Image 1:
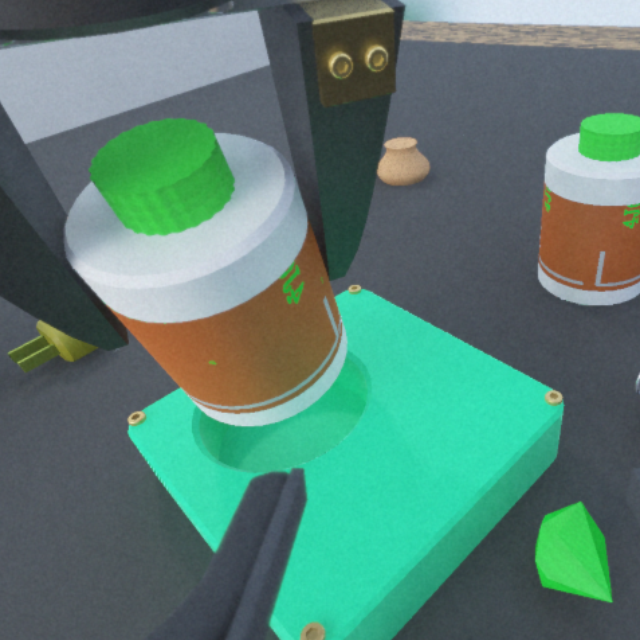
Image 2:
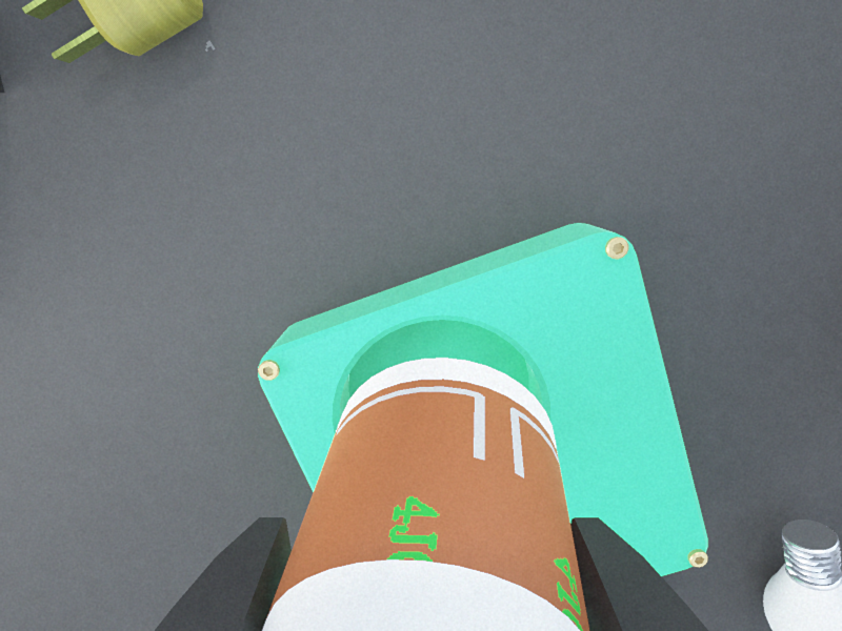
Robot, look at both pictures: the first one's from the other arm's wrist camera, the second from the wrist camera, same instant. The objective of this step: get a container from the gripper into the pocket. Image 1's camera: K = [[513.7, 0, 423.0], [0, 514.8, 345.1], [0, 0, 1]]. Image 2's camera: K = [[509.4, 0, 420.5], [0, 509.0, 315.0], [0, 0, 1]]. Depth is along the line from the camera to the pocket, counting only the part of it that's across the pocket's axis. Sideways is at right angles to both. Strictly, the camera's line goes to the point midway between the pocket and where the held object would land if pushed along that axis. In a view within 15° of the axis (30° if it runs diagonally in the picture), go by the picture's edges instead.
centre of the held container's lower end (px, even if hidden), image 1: (268, 356)
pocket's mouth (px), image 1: (283, 398)
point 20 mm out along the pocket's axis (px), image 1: (269, 359)
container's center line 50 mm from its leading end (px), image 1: (212, 256)
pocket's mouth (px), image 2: (441, 420)
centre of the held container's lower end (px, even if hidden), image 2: (445, 442)
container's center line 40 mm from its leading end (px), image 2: (433, 578)
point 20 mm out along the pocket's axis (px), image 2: (444, 454)
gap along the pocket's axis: 19.1 mm
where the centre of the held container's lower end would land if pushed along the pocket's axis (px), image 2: (442, 411)
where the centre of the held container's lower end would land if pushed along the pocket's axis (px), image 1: (282, 392)
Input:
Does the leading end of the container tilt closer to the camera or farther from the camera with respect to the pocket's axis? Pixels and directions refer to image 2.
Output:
closer
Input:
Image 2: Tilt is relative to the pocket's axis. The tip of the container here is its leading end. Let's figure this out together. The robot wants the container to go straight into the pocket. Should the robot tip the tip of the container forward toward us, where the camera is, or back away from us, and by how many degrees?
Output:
Back away from us, 12 degrees.
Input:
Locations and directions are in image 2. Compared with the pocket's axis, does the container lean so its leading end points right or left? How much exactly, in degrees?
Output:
right, 7°
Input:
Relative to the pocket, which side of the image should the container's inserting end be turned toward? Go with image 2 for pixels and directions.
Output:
Left
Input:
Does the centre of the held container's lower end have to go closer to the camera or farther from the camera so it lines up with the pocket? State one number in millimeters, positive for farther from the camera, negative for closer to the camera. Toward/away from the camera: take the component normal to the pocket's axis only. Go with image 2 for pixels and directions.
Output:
+3.0
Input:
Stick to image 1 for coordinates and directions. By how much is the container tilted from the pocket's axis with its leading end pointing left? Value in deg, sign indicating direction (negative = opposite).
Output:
-6
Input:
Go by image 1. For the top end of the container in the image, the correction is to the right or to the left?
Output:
right
